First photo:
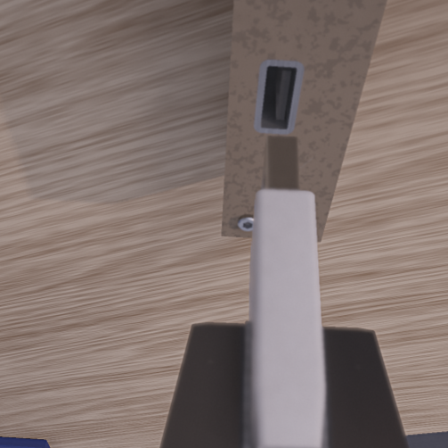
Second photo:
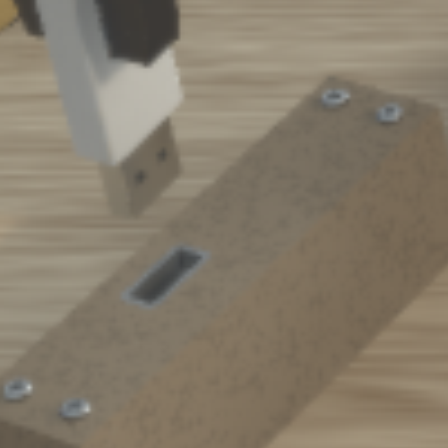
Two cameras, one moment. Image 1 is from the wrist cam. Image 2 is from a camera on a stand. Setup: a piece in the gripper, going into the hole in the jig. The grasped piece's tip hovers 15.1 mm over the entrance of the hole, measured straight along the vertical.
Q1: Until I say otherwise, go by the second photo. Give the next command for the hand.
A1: It's lined up and straight, so push it straight in.
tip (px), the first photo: (278, 165)
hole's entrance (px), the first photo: (277, 99)
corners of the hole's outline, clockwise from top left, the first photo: (267, 65), (297, 67), (287, 129), (260, 127)
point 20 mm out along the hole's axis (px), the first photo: (278, 190)
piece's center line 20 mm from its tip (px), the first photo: (280, 277)
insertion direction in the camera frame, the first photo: [0.04, -0.84, 0.54]
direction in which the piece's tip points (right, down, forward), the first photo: [0.03, -0.85, 0.52]
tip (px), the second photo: (146, 193)
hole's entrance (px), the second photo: (165, 276)
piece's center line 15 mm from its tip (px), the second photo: (126, 111)
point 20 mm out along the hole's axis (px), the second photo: (140, 166)
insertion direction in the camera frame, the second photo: [0.11, 0.86, 0.50]
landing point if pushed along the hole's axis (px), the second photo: (166, 276)
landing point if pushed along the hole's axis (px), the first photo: (278, 99)
